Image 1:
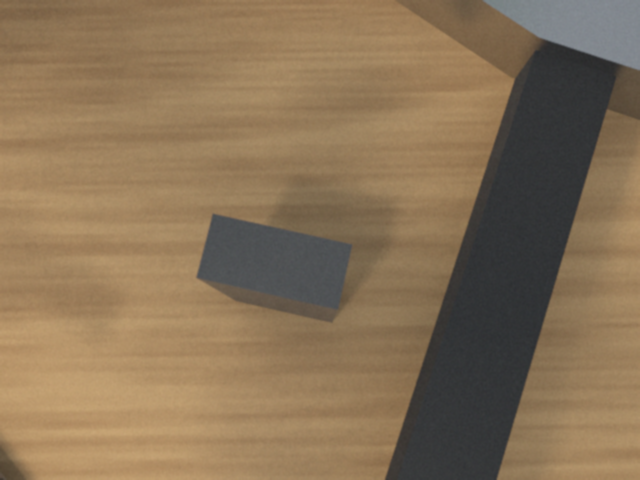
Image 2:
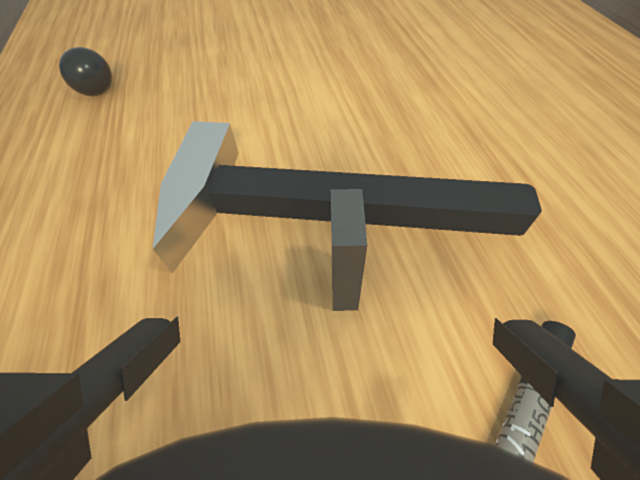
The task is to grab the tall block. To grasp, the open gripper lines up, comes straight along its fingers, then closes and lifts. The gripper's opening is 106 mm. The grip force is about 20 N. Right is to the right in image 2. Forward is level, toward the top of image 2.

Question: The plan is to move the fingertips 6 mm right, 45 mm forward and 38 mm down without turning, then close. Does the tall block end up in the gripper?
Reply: Yes

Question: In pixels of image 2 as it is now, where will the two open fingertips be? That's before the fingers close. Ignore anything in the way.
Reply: (239, 269) and (452, 269)

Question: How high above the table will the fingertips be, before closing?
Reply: 49 mm

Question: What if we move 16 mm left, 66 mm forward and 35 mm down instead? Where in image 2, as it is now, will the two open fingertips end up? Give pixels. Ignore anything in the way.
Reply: (201, 232) and (401, 231)

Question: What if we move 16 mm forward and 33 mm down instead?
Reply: (214, 320) and (454, 322)

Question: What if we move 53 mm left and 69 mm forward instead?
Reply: (99, 185) and (331, 183)
